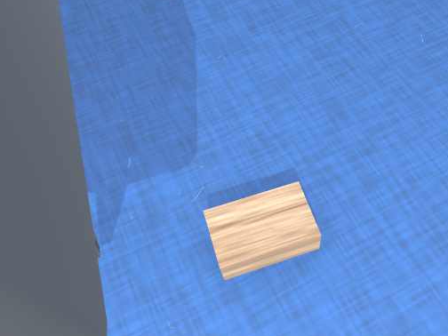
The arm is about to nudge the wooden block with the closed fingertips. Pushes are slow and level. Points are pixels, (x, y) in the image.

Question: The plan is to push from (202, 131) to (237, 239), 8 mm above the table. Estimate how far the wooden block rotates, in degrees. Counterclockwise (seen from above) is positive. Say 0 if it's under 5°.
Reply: 36
